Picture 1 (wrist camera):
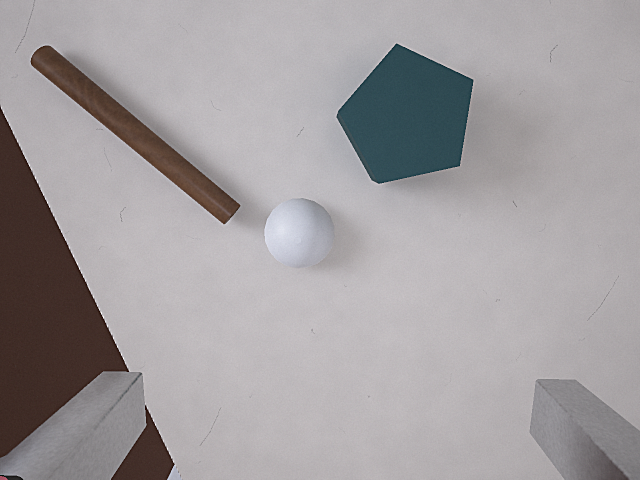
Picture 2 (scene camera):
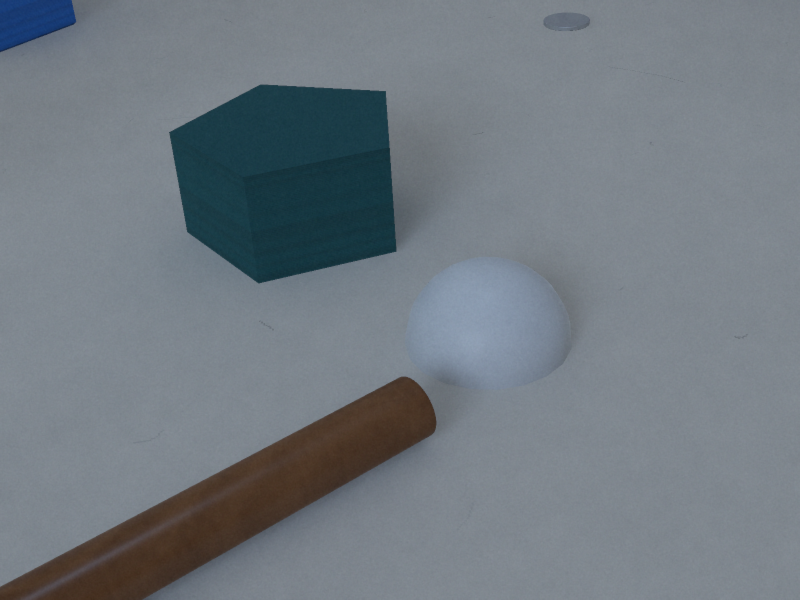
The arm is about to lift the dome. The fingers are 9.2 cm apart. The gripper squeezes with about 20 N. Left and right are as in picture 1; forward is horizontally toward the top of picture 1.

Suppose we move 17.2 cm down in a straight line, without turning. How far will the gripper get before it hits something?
All the way
